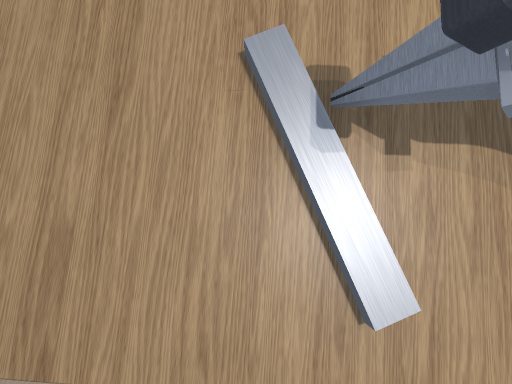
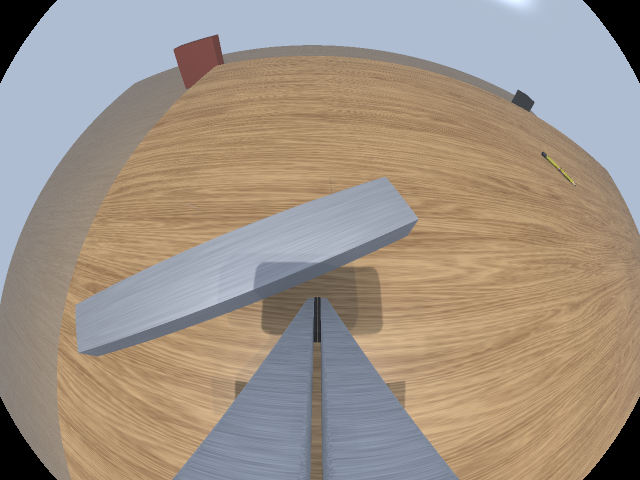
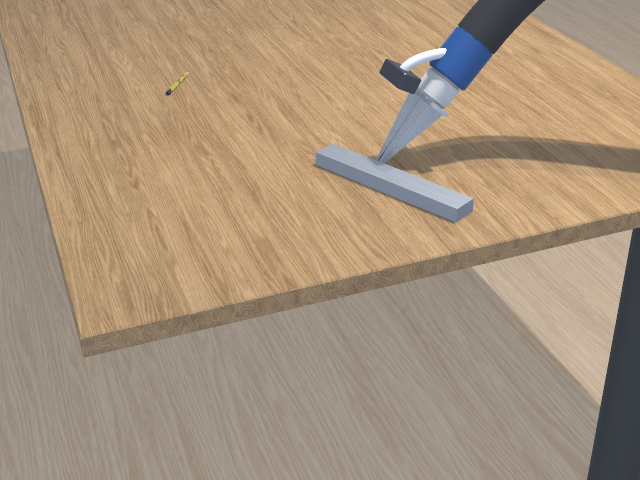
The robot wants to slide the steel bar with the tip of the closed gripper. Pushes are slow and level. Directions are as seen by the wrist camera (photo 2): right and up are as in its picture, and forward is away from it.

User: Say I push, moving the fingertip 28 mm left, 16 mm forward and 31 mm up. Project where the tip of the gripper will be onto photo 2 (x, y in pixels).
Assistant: (271, 244)

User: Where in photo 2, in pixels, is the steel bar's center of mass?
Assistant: (210, 280)

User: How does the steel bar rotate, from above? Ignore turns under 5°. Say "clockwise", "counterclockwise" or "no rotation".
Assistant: counterclockwise

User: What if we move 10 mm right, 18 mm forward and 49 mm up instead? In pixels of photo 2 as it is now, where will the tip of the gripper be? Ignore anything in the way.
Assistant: (334, 213)
